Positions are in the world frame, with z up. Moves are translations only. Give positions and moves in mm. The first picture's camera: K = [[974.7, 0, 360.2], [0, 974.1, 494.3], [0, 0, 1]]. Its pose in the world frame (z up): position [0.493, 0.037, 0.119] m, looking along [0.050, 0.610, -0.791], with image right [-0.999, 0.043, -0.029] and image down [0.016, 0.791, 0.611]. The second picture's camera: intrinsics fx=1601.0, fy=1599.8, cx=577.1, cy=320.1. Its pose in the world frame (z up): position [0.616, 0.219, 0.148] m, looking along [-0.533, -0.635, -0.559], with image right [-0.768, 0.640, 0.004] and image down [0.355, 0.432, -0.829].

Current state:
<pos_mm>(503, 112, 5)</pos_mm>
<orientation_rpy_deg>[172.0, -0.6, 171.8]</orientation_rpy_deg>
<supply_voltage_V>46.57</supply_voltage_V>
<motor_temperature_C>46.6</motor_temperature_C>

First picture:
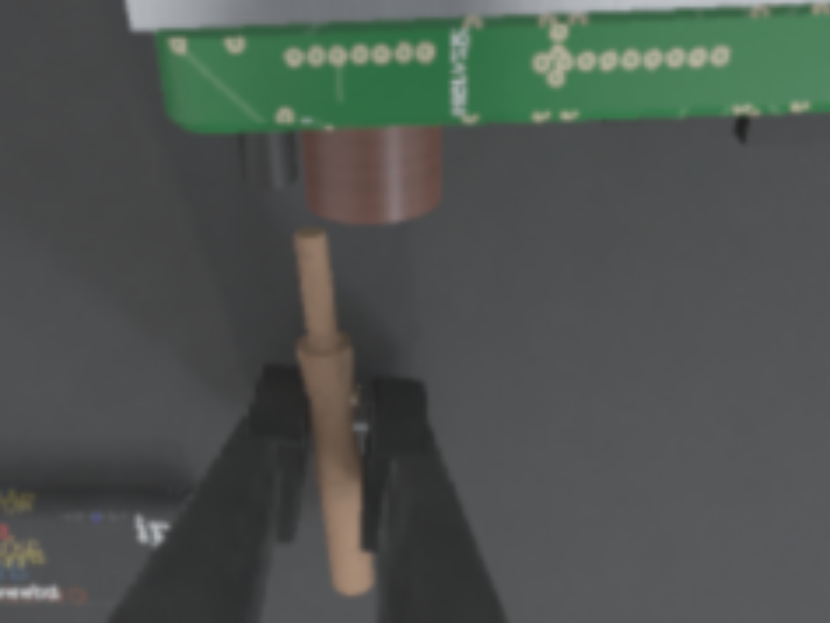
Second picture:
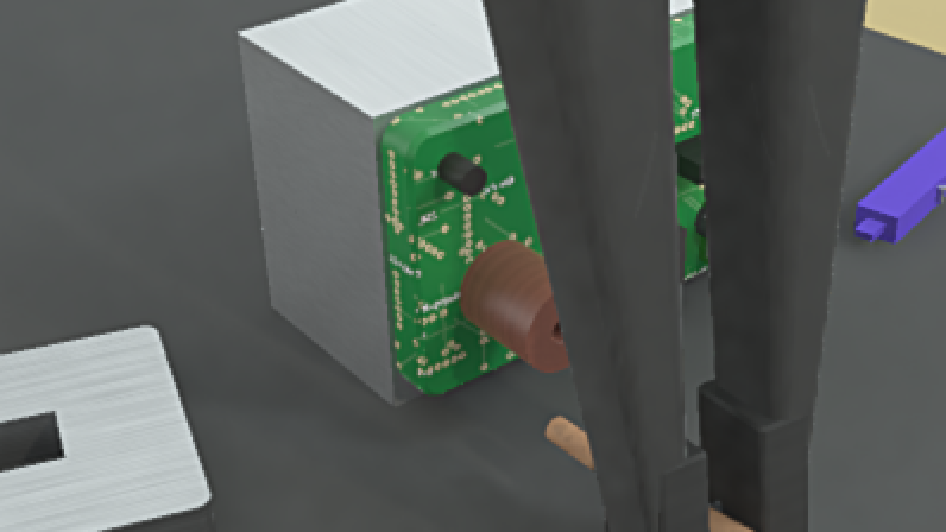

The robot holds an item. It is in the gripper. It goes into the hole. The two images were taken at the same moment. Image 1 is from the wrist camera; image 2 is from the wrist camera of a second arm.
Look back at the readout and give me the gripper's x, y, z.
(503, 112, 5)

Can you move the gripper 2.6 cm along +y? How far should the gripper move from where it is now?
(0, 26, 0)

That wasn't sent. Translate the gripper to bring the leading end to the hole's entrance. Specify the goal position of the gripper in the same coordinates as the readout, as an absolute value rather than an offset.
(495, 105, 14)
